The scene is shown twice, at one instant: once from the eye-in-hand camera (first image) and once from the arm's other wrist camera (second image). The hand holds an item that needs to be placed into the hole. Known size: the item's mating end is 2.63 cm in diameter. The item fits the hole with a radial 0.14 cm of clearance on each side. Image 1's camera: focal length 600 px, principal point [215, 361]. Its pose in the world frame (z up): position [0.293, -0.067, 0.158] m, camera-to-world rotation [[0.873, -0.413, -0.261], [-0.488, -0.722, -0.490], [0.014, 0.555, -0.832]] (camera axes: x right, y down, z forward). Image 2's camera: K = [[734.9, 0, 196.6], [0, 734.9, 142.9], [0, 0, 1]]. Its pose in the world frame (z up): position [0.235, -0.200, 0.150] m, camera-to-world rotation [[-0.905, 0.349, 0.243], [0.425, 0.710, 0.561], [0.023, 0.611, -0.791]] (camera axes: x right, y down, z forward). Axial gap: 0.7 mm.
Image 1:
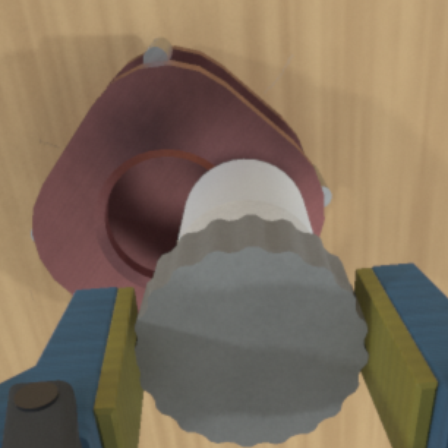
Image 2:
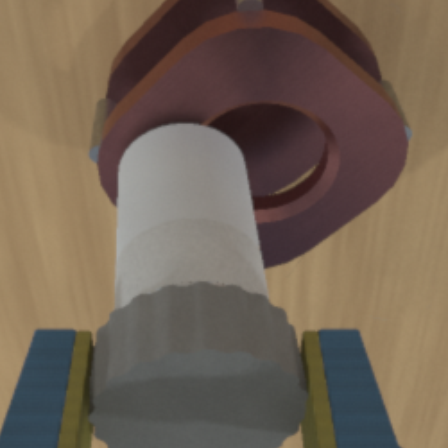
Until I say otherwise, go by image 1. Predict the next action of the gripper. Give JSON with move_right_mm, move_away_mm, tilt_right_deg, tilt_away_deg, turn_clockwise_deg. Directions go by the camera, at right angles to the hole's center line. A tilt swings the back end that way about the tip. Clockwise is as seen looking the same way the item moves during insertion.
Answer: {"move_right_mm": -16.3, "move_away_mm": 1.7, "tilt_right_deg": 2, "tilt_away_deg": 1, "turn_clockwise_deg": 0}
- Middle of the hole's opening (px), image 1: [169, 226]
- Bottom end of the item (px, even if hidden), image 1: [244, 219]
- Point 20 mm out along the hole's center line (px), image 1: [164, 264]
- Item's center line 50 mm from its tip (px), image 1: [248, 336]
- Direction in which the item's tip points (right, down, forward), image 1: [0.03, -0.54, 0.84]
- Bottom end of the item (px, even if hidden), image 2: [182, 170]
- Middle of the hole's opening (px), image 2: [260, 165]
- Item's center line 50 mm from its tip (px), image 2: [197, 381]
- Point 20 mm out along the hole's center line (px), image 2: [270, 233]
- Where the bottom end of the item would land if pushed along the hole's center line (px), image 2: [181, 168]
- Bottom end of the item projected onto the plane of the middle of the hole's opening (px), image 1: [244, 218]
